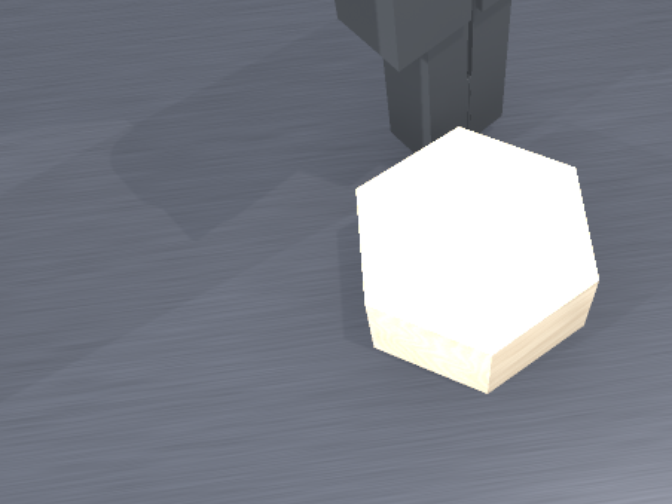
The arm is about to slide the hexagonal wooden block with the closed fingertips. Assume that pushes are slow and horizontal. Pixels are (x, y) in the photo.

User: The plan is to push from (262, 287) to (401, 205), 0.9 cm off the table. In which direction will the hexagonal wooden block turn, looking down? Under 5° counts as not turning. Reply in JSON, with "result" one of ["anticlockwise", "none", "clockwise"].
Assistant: {"result": "clockwise"}
